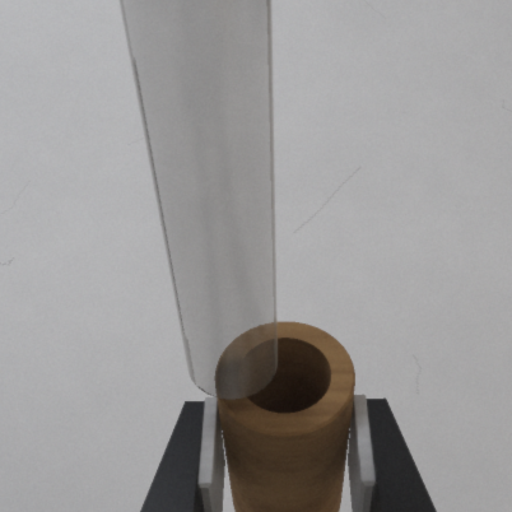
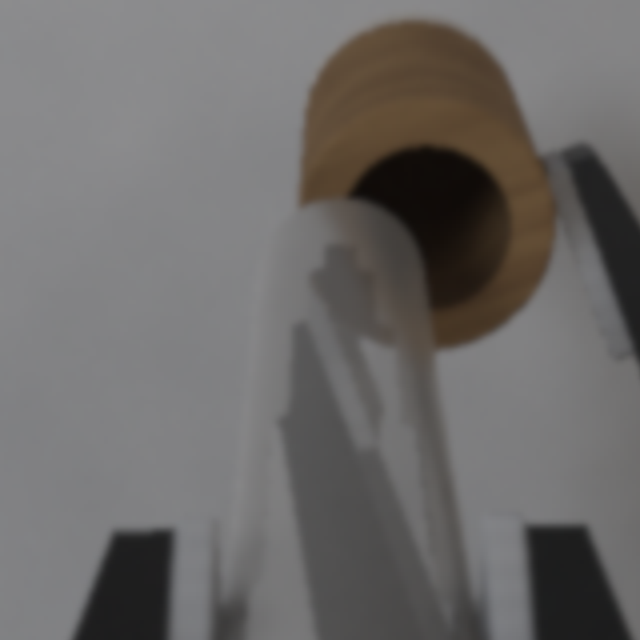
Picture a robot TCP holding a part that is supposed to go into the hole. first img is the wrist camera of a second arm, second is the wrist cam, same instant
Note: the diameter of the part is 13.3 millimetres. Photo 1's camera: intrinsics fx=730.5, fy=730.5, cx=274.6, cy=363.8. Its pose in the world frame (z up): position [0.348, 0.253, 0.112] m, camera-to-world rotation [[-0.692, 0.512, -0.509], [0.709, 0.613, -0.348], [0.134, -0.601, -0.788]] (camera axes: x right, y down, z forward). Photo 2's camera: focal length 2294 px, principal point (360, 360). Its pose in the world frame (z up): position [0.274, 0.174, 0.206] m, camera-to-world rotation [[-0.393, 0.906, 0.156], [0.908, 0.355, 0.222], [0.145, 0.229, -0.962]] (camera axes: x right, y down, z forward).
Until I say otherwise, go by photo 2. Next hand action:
Shift the part 0.70 cm right and 0.31 cm up in the image. Then push it straight in.
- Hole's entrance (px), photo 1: (284, 374)
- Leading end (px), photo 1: (232, 365)
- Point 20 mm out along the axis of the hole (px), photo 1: (283, 284)
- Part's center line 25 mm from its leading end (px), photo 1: (220, 242)
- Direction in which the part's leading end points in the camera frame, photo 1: [0.01, 0.59, 0.81]
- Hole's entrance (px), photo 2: (426, 229)
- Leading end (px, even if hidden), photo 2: (340, 275)
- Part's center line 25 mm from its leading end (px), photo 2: (343, 369)
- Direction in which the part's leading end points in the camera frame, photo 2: [-0.02, -0.30, 0.95]
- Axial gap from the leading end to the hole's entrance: 0.29 cm
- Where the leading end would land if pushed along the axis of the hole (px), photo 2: (340, 266)
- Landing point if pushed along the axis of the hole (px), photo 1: (234, 377)
